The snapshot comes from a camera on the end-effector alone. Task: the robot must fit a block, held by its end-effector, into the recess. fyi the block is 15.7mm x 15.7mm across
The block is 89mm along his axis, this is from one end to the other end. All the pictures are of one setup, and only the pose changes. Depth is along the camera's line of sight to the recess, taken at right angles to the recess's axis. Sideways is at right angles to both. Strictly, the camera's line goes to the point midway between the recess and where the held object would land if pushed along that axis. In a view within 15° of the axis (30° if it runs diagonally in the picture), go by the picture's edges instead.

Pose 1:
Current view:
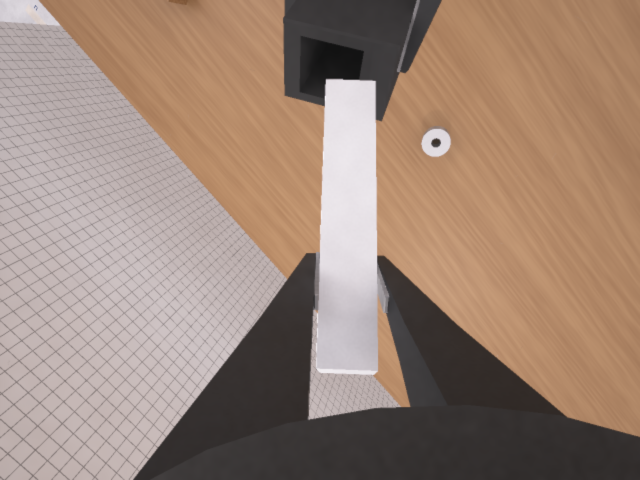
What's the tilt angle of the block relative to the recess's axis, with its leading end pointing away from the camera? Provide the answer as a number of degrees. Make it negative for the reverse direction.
-11
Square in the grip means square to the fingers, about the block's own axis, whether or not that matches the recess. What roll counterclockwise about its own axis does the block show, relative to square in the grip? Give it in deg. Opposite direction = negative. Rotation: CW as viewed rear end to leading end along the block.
0
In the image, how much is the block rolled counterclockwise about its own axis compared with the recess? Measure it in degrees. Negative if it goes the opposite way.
0
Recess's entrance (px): (329, 73)

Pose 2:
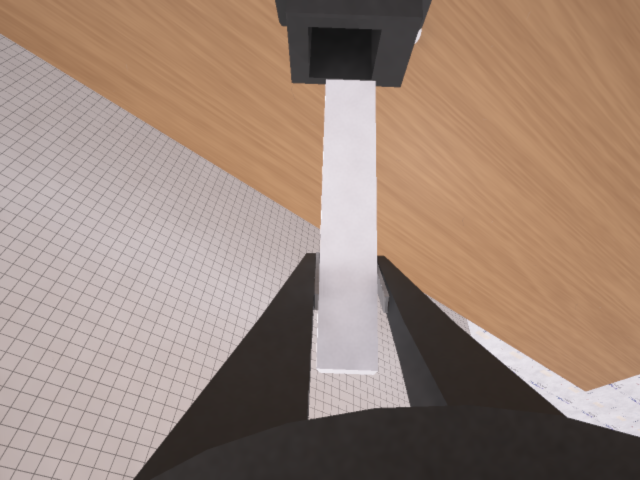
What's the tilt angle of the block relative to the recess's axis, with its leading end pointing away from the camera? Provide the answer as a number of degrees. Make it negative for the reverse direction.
0
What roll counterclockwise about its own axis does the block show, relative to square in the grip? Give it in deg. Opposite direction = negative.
0
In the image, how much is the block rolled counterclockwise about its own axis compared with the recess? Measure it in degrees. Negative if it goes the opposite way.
0
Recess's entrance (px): (342, 55)

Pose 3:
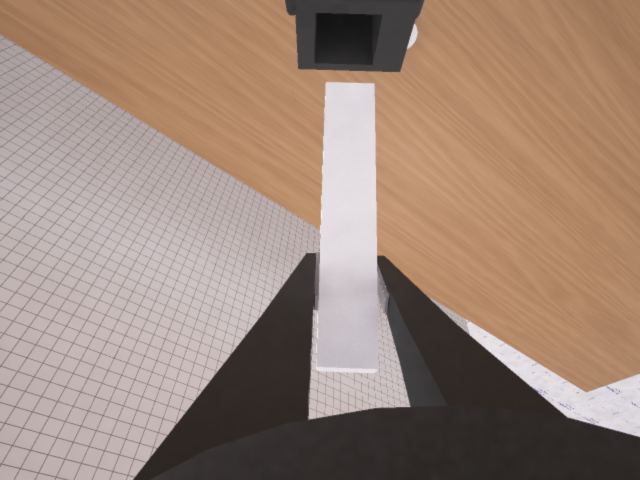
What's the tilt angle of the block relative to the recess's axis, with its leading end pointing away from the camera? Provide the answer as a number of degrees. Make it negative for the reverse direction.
0
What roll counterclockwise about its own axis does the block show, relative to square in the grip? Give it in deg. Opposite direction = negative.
0
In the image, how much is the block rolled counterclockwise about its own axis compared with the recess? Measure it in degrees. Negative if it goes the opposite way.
0
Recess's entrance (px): (346, 40)

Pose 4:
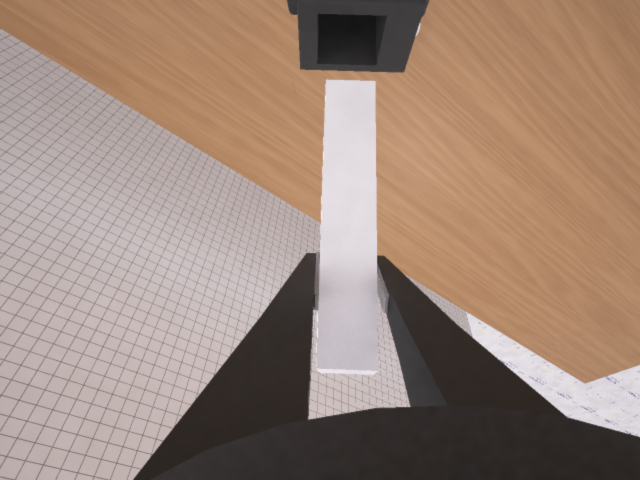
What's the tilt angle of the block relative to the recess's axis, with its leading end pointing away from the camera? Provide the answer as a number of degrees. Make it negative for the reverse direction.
0
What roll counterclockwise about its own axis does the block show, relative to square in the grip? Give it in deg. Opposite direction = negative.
0
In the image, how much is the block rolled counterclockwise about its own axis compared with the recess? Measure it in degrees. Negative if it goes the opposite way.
0
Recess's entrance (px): (349, 41)

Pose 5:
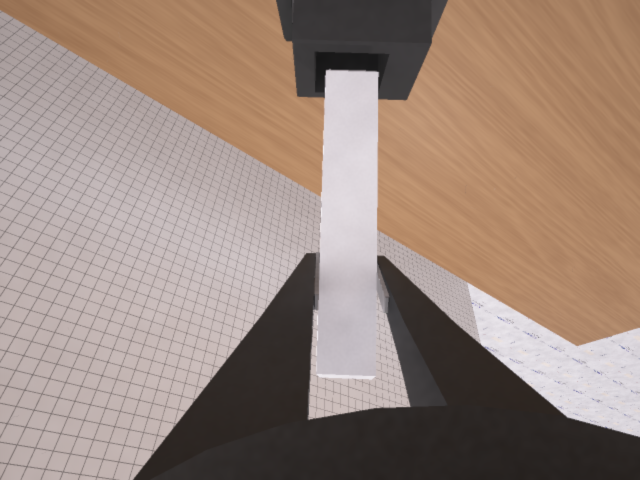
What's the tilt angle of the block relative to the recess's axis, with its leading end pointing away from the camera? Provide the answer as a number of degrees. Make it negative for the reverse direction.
0
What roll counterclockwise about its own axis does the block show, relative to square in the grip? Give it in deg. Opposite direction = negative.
0
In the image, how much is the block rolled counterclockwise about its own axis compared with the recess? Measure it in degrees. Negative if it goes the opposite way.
0
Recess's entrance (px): (348, 74)

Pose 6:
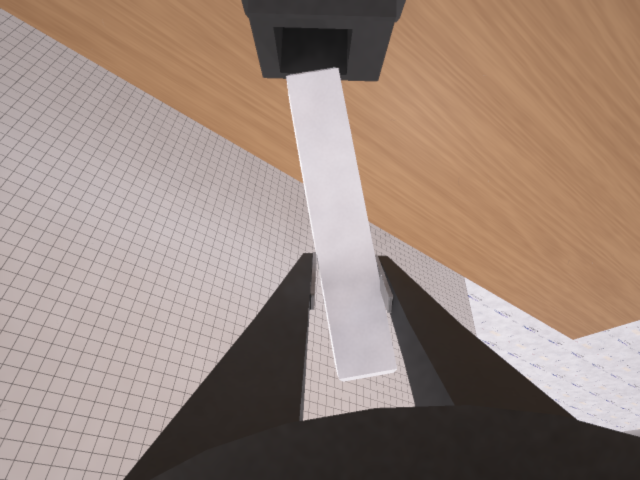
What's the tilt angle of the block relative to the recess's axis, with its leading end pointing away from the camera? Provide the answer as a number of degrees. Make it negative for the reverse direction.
0
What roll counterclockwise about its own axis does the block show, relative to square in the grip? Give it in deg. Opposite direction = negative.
0
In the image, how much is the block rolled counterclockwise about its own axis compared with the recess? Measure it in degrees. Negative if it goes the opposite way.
0
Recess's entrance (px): (313, 53)

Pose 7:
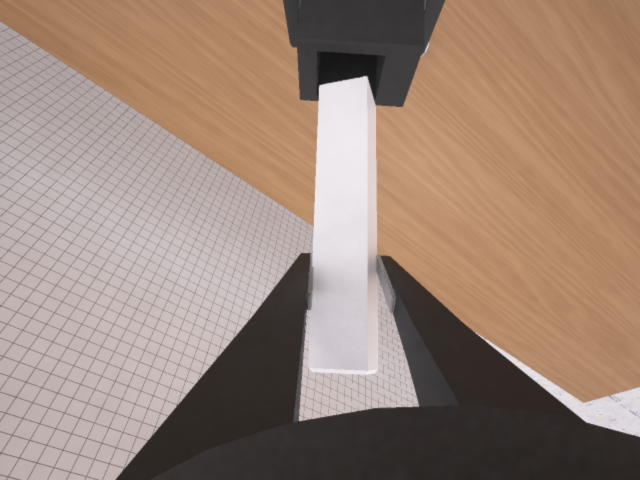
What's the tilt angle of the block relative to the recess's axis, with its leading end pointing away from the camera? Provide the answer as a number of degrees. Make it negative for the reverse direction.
0
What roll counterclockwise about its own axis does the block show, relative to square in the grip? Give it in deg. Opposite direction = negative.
18
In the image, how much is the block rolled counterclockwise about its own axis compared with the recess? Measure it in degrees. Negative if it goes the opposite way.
18
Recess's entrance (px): (348, 77)
